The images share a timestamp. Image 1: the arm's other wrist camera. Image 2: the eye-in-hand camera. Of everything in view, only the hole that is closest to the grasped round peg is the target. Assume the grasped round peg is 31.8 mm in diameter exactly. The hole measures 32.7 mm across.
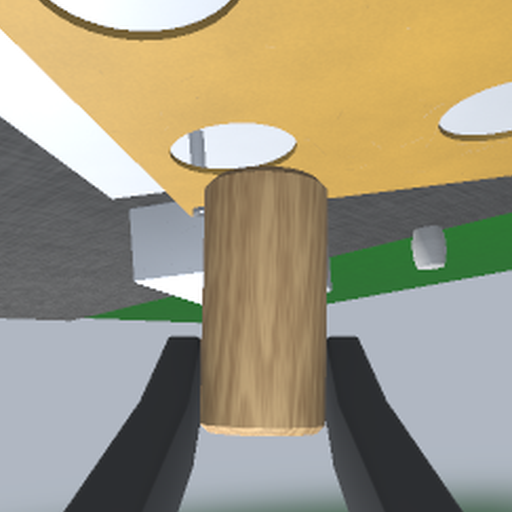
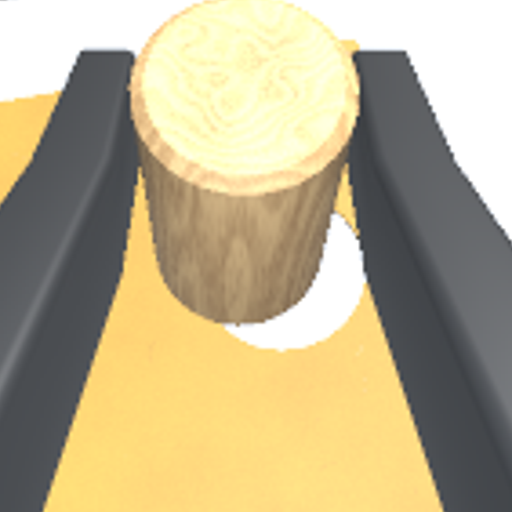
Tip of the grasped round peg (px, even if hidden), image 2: x=239, y=246
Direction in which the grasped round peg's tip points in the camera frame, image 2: [-0.02, 0.49, 0.87]
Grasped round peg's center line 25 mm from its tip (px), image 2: x=240, y=194
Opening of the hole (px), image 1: x=233, y=151
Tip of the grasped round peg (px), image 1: x=266, y=185
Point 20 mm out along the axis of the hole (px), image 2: x=277, y=229
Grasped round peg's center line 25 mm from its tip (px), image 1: x=264, y=281
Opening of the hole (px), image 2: x=282, y=267
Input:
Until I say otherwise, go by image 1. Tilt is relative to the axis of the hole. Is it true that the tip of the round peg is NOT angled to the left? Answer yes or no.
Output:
yes
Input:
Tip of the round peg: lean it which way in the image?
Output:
Left
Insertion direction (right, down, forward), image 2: [0.08, 0.49, 0.87]
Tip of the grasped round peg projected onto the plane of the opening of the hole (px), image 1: x=263, y=150
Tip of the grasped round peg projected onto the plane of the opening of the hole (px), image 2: x=242, y=263
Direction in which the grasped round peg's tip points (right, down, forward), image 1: [0.02, -1.00, 0.05]
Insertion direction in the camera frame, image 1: [-0.08, -1.00, 0.05]
